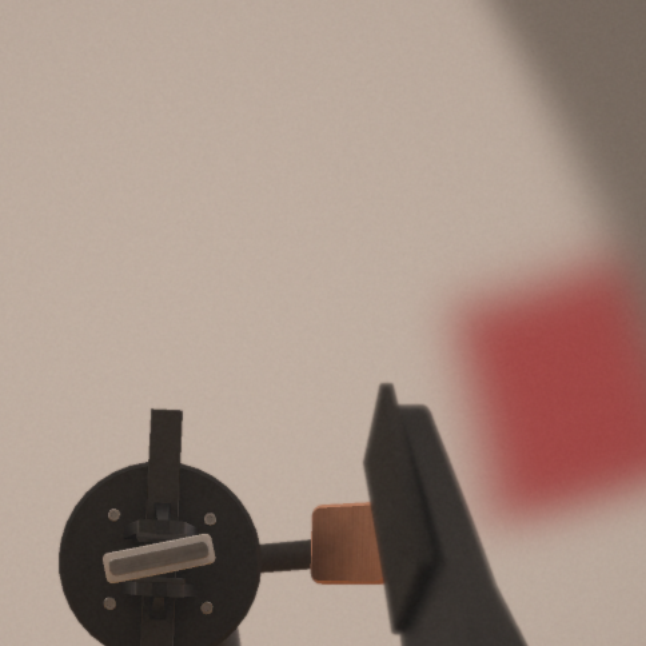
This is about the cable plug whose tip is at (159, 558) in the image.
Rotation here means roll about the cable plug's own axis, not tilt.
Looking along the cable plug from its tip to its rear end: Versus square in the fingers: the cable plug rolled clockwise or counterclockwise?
Counterclockwise
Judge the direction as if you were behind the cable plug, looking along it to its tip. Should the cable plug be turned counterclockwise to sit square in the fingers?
Yes
